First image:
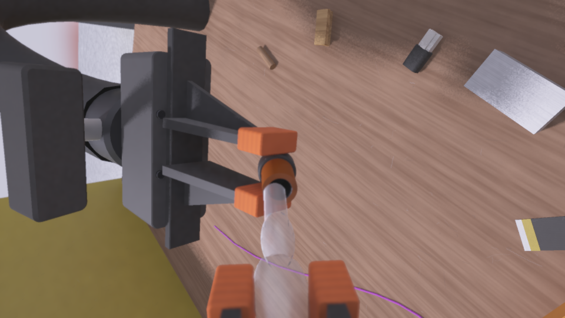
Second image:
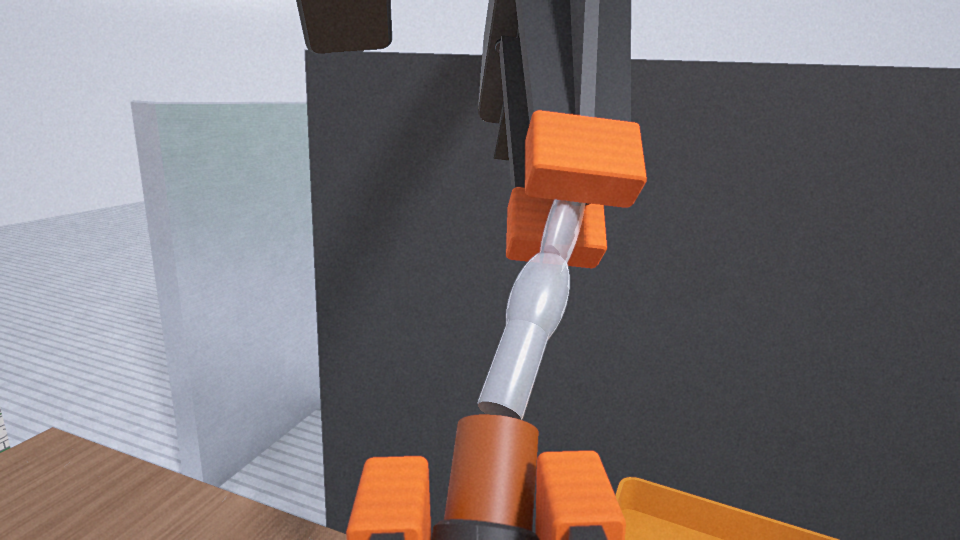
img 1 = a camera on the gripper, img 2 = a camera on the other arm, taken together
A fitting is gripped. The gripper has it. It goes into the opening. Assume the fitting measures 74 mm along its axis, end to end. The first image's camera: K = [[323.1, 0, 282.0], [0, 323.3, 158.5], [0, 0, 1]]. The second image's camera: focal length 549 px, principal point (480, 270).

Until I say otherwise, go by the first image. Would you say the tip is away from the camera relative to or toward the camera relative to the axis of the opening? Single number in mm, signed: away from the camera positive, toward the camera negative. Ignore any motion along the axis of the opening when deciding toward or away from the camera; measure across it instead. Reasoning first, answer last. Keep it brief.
The first image: tip at (274, 191), opening at (279, 189)
The second image: tip at (499, 412), opening at (497, 428)
Let g be the gap along the axis, d the offset away from the first image's camera, and s the offset to the right in the first image
s ≈ -2.2 mm
In the first image it looks 0.4 mm out along the axis: 0.44 g + 0.9 d + 0.02 s = 0.4
In the second image it looks 2.7 mm out along the axis: 0.96 g - 0.07 d - 0.29 s = 2.7
Solving: g = 2.1 mm, d = -0.5 mm
So: -0.5
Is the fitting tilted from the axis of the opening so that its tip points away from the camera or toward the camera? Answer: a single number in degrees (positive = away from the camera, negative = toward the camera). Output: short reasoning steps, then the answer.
If it were straight, the fitting would be seen about 27° from end-on
It's seen about 39° from end-on
Its tail end leans 39 - 27 = 12° away from the camera, so its tip points toward the camera
So: -12
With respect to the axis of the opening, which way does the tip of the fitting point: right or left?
Right
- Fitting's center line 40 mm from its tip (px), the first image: (280, 281)
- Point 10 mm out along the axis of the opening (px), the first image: (281, 201)
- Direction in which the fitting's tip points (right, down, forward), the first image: [-0.07, -0.55, 0.83]
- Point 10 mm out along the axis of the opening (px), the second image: (503, 374)
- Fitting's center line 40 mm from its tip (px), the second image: (559, 236)
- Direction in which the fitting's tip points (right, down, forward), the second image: [-0.33, 0.78, -0.53]
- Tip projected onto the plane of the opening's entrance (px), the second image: (498, 424)
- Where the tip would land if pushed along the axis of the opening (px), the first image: (274, 189)
